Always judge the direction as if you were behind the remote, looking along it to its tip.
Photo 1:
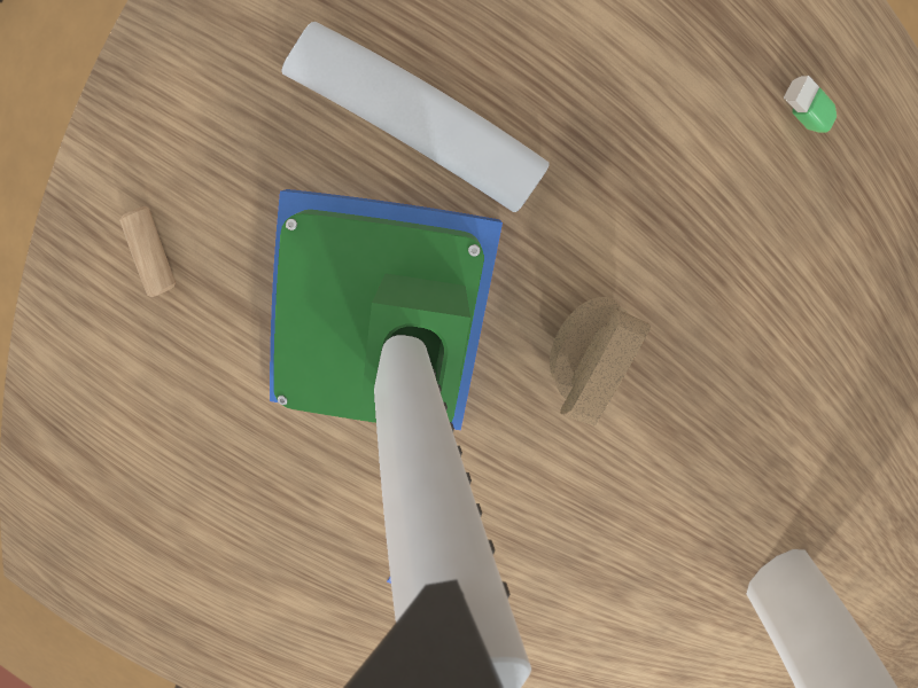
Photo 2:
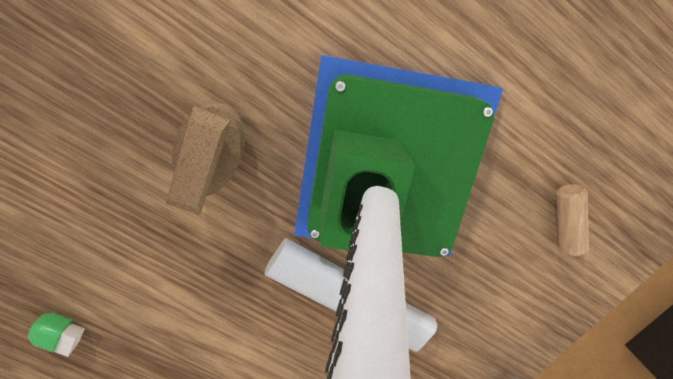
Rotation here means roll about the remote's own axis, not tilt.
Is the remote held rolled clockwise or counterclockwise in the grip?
Clockwise
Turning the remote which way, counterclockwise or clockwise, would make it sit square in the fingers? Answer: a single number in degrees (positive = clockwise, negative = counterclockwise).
-28
